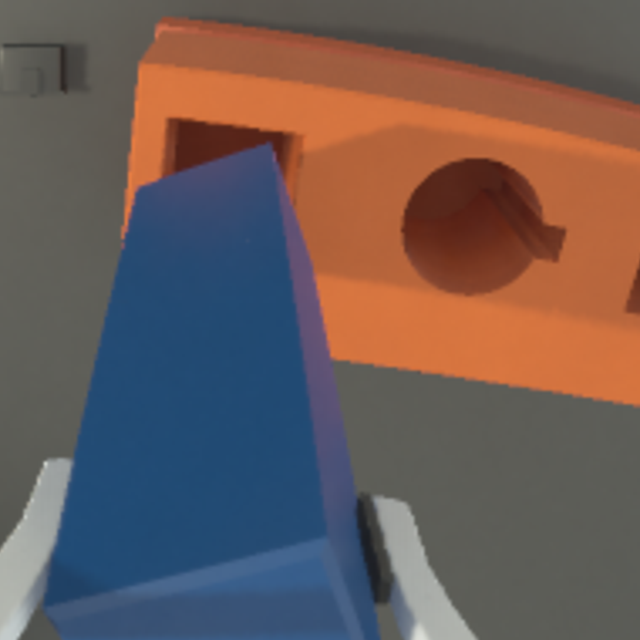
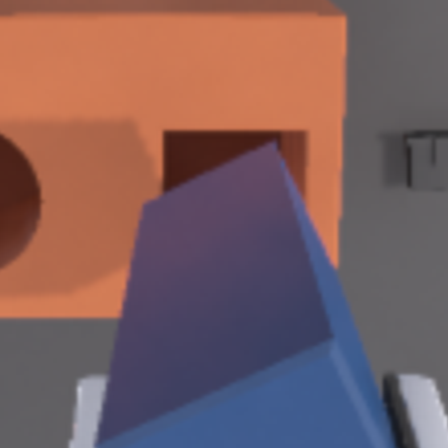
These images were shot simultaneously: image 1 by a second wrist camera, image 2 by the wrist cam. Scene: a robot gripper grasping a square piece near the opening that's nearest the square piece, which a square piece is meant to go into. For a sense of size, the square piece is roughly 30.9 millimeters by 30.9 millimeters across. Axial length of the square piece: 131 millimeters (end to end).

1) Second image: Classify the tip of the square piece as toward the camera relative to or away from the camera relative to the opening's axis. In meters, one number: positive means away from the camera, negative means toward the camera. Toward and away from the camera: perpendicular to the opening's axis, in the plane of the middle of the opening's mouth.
0.0002
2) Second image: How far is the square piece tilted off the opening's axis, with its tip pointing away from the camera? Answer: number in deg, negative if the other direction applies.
3
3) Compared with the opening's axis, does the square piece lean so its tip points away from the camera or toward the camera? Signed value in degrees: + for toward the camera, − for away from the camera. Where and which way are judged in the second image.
-3
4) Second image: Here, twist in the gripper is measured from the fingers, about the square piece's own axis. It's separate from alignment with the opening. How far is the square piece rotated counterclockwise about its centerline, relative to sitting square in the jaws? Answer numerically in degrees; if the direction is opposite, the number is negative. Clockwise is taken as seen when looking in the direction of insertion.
27
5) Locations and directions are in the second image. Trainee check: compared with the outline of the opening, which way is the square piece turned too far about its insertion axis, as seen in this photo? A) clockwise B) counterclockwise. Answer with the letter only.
B
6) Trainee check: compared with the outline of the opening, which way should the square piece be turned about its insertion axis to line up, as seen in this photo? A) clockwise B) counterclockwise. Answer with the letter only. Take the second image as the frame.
A
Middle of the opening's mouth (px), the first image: (227, 190)
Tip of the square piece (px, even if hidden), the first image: (226, 223)
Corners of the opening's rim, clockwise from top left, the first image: (168, 118), (304, 135), (283, 259), (154, 243)
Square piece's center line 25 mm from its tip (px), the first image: (226, 269)
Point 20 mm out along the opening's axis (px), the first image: (226, 214)
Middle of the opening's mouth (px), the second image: (233, 200)
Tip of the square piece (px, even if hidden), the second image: (239, 234)
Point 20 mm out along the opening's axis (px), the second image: (238, 224)
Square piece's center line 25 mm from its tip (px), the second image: (242, 265)
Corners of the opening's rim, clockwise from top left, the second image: (161, 130), (306, 131), (302, 268), (162, 268)
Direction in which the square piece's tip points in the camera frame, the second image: [0.03, -0.32, 0.95]
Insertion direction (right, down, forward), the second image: [0.00, -0.37, 0.93]
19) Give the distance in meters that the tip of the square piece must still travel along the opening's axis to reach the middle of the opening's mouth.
Can't tell exactly at this size: about 0.0080 to 0.0390 m. A closer look would help.
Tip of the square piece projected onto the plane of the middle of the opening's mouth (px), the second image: (233, 201)
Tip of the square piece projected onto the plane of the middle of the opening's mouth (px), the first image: (228, 189)
